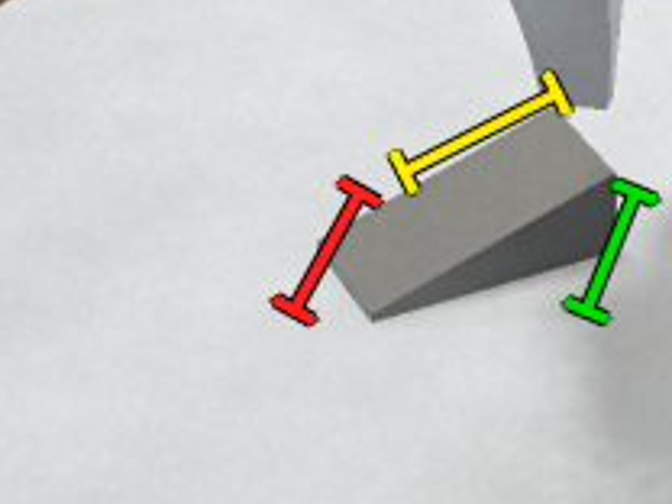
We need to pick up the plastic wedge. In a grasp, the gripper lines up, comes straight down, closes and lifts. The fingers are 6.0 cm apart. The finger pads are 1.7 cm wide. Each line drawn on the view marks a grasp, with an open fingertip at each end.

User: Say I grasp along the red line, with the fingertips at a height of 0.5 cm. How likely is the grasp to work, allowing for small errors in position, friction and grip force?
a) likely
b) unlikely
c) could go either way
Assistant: b
